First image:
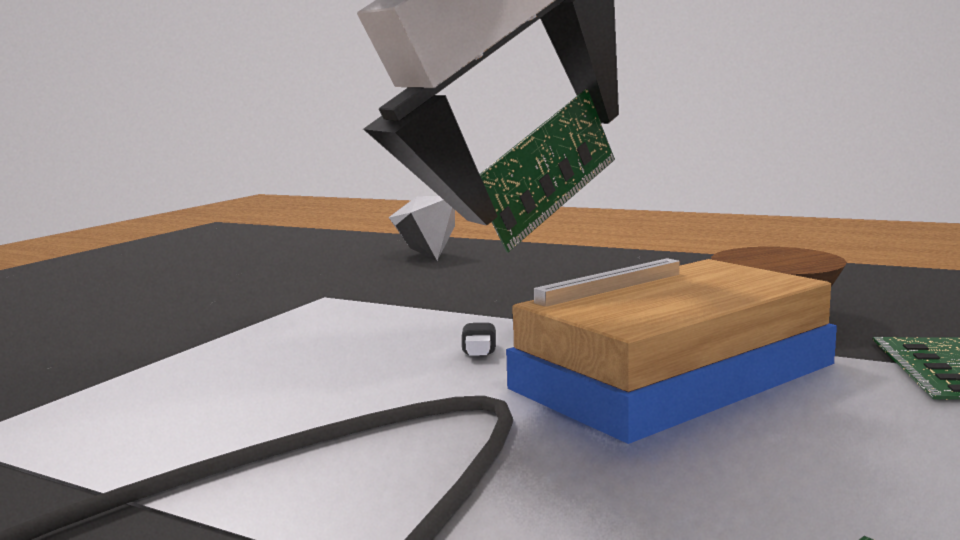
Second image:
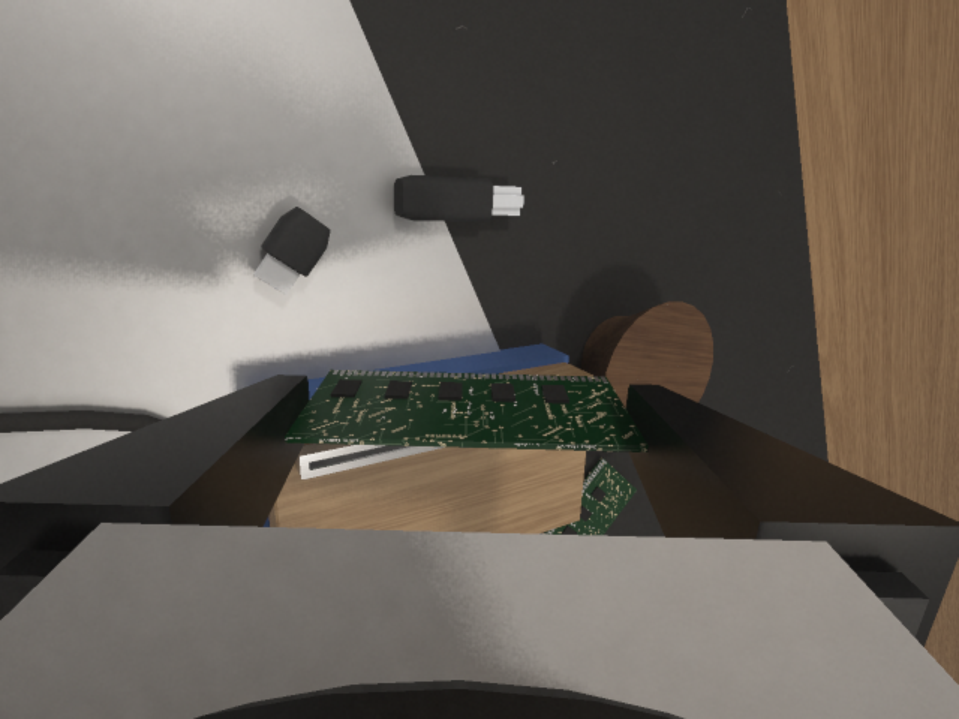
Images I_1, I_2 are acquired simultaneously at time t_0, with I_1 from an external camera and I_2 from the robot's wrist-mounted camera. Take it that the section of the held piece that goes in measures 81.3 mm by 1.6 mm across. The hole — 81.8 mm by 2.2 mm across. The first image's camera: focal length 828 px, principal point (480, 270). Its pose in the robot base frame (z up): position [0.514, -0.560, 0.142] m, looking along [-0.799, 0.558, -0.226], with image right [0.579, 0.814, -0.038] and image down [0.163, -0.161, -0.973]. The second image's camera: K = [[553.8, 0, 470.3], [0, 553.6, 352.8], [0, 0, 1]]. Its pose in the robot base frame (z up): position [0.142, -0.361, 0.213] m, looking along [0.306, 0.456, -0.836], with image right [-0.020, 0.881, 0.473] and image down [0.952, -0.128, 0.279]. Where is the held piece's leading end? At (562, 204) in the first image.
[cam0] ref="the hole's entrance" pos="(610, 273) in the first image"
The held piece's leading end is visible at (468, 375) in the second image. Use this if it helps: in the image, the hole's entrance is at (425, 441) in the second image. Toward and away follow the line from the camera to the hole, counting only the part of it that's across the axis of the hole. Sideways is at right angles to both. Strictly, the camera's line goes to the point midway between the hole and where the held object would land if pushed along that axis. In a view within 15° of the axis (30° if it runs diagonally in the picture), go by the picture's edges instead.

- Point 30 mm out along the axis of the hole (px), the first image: (610, 211)
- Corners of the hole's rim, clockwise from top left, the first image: (545, 287), (665, 260), (669, 261), (548, 288)
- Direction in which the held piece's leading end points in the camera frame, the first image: [0.41, 0.77, 0.48]
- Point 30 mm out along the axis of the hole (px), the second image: (464, 480)
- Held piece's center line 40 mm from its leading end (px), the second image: (466, 440)
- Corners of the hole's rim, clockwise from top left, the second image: (314, 462), (518, 418), (518, 423), (314, 468)
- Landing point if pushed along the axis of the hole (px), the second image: (427, 348)
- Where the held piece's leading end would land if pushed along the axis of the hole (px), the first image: (563, 262)
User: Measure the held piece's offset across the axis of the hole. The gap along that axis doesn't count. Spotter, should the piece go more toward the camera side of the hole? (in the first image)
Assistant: Yes
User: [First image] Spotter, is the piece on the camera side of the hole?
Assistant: No
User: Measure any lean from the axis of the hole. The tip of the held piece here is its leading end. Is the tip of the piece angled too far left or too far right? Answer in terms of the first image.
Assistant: Too far right
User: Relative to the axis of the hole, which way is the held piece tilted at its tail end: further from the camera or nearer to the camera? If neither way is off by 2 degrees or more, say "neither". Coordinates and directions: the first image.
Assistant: Nearer
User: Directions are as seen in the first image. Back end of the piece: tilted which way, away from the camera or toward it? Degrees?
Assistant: Toward the camera, 21°
